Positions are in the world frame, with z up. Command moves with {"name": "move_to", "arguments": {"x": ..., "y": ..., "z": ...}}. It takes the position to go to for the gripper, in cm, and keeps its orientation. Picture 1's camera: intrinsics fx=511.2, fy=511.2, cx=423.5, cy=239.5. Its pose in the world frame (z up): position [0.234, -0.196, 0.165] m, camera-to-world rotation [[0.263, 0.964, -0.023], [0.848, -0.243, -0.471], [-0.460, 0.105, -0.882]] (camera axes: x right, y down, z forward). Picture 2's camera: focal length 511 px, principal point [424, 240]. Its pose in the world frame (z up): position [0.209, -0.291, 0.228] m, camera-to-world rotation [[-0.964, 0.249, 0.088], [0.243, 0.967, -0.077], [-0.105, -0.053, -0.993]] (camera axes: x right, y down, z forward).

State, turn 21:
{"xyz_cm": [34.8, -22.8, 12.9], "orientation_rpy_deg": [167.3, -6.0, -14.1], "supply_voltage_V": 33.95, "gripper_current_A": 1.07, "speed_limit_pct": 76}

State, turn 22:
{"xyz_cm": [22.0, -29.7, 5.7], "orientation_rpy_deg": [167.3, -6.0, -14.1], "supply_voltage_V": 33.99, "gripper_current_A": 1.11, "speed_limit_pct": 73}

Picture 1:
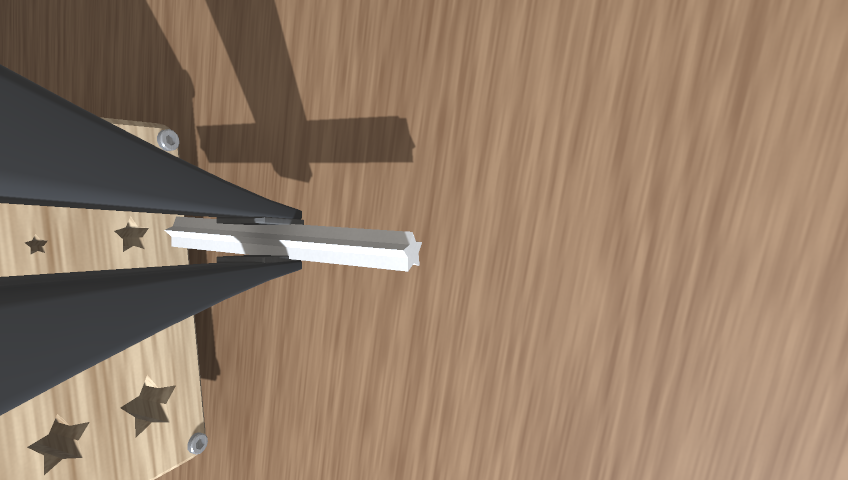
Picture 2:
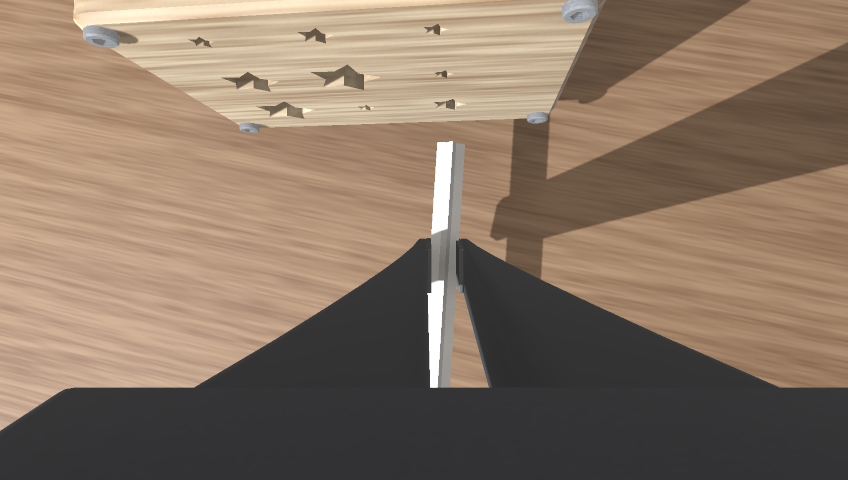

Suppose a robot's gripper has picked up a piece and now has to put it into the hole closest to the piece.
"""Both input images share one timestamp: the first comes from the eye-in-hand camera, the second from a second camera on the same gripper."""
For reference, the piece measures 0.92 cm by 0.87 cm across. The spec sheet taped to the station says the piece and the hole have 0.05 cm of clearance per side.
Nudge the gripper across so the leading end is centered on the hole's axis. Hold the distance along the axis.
{"name": "move_to", "arguments": {"x": 22.0, "y": -29.7, "z": 6.4}}
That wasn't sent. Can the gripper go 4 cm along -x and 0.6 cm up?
{"name": "move_to", "arguments": {"x": 18.0, "y": -29.7, "z": 6.3}}
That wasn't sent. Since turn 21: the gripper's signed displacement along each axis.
[-12.8, -6.9, -7.2]
